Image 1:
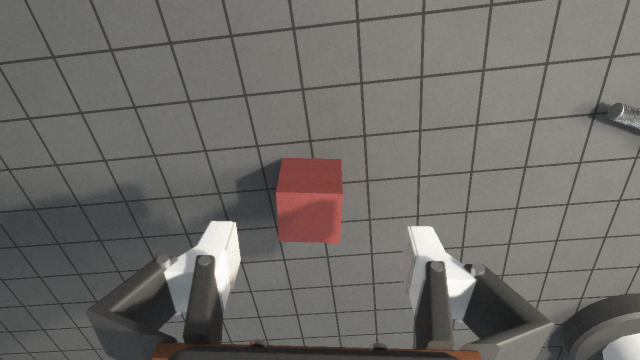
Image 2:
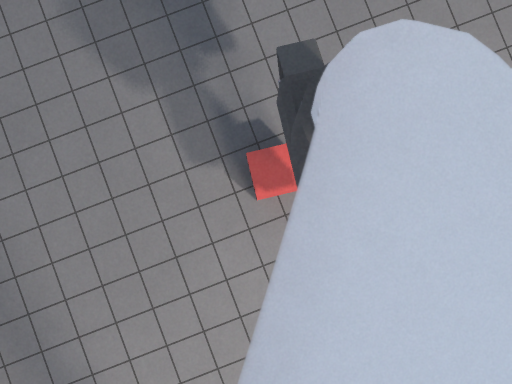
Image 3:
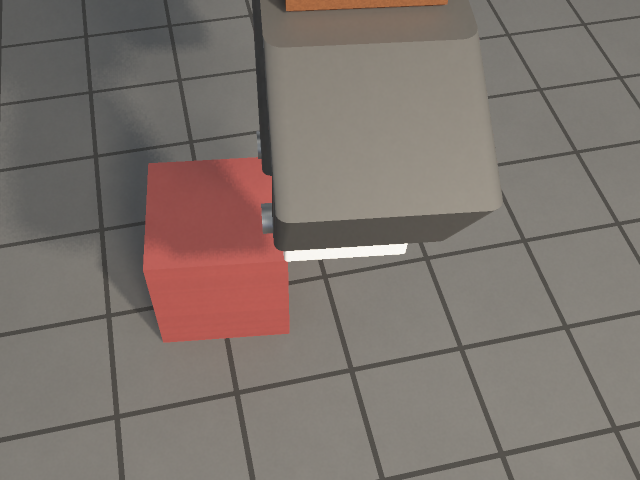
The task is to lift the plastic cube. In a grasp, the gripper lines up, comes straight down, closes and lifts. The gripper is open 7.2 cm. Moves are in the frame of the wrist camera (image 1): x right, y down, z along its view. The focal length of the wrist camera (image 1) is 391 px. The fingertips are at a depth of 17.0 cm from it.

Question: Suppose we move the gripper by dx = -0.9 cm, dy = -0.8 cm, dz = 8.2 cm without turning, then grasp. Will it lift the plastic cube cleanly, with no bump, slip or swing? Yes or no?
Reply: Yes

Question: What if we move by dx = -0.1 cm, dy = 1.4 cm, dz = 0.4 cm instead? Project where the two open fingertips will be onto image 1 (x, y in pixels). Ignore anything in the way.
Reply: [239, 270] and [400, 275]

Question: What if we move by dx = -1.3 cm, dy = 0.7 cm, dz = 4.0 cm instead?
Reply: [229, 243] and [363, 246]

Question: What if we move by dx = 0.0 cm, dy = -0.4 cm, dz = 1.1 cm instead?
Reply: [243, 228] and [398, 232]

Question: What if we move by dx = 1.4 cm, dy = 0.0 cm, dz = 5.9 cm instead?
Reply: [283, 225] and [406, 228]

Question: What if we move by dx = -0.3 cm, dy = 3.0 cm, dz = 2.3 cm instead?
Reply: [241, 294] and [387, 298]

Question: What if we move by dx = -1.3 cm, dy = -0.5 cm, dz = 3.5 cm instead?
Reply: [227, 221] and [364, 224]

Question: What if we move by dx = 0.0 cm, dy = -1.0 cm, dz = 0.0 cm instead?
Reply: [238, 218] and [403, 223]

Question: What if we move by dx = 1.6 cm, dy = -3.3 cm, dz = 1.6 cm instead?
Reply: [278, 167] and [429, 170]
